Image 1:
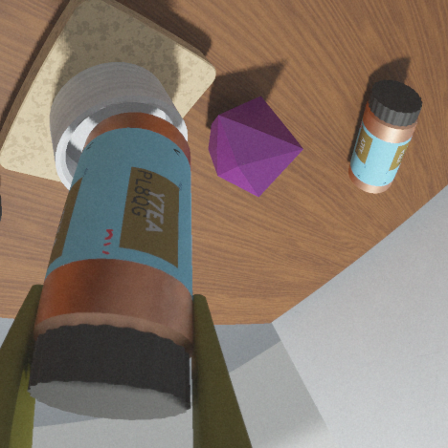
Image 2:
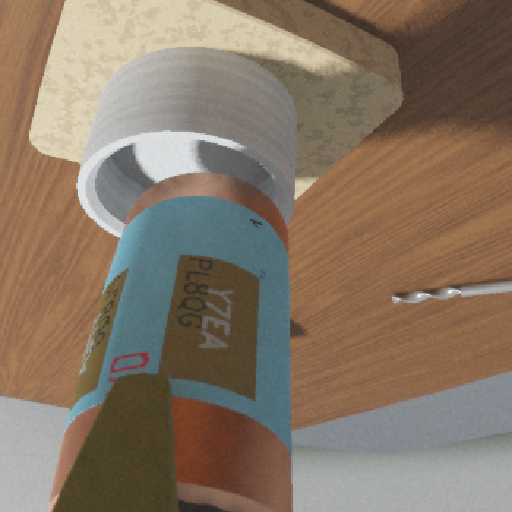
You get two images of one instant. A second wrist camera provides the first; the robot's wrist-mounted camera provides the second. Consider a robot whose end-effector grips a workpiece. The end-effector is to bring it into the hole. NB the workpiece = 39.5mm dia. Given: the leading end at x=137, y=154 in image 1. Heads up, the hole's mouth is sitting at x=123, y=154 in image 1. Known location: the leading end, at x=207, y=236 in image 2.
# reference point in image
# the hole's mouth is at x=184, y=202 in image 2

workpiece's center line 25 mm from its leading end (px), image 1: x=129, y=203
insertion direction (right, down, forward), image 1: [-0.40, -0.76, 0.51]
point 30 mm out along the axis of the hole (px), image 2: x=171, y=316
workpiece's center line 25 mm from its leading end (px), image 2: x=195, y=311
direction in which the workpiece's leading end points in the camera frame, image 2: [-0.05, -0.76, 0.64]
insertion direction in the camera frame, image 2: [-0.01, -0.95, 0.32]
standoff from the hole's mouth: 8 mm
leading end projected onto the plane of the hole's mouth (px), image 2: x=209, y=209
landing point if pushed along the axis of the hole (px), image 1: x=131, y=141
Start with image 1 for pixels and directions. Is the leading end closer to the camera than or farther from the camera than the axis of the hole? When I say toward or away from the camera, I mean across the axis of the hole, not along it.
closer
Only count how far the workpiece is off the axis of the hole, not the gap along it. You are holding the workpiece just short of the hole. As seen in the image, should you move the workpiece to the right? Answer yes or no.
No
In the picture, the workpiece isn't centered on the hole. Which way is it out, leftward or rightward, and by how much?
Rightward, 5 mm
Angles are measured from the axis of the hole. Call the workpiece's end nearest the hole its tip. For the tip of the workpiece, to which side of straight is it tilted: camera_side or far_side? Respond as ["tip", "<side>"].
["tip", "far_side"]
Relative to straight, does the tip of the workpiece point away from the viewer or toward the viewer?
away
